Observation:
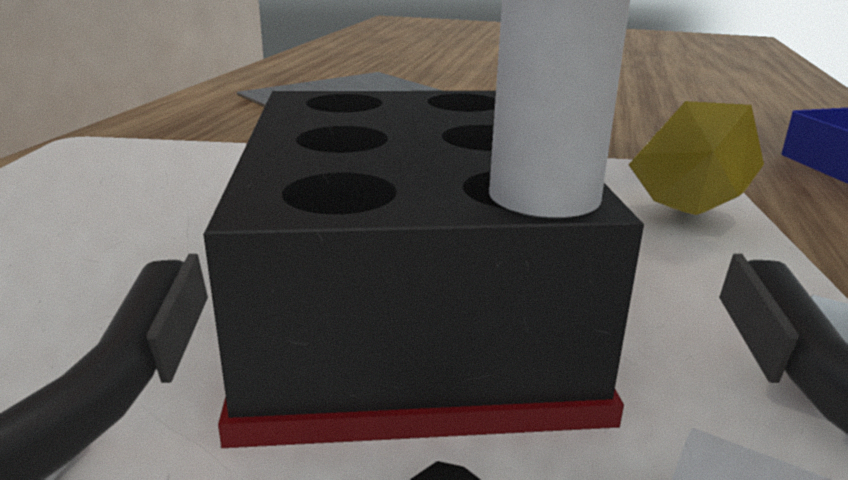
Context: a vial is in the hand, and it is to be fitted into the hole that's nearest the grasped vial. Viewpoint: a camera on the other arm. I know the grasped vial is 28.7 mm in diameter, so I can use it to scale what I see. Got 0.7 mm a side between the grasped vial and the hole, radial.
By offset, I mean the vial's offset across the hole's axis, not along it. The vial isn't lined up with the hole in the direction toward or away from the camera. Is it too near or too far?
Too near
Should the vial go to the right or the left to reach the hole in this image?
The left
